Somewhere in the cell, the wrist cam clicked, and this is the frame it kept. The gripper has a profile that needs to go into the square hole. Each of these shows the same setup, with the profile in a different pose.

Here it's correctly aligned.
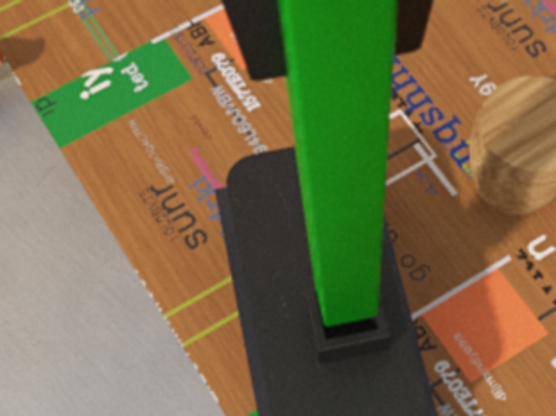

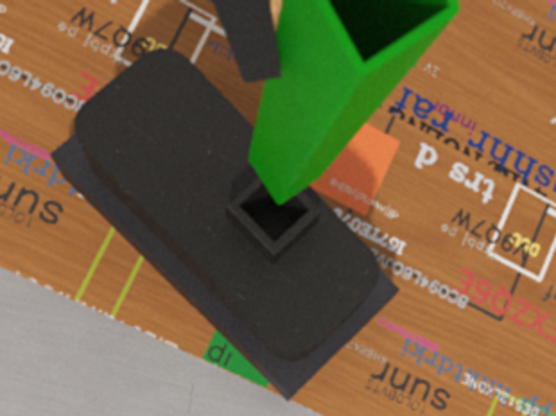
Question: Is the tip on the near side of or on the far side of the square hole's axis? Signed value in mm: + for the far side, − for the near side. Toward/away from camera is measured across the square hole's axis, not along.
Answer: 1.6
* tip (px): x=285, y=166
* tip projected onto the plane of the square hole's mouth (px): x=278, y=203

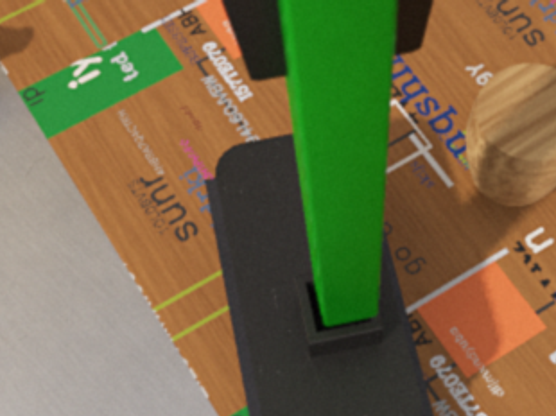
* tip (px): x=345, y=296
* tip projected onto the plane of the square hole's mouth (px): x=346, y=301

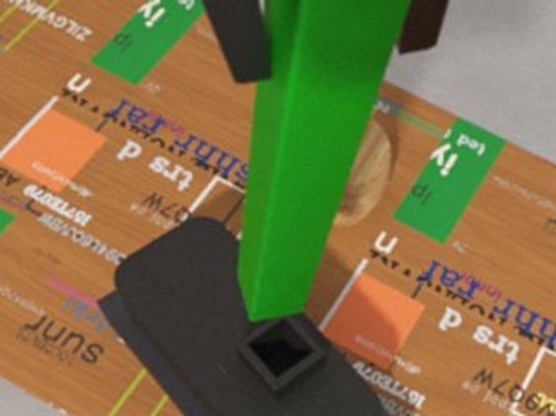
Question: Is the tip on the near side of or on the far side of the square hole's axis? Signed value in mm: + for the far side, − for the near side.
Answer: -0.5
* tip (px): x=270, y=291
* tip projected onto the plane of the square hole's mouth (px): x=275, y=349

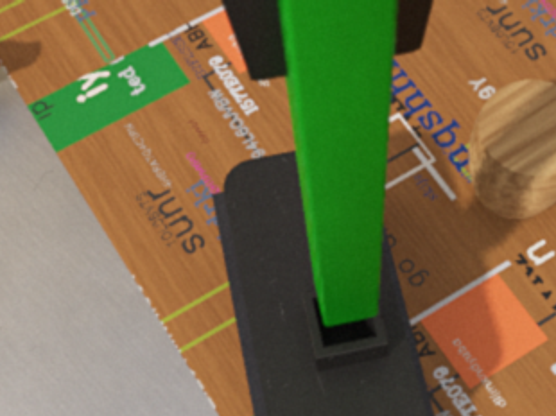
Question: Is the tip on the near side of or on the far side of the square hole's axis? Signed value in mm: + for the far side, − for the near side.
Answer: 2.6
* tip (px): x=345, y=296
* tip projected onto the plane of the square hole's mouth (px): x=346, y=308
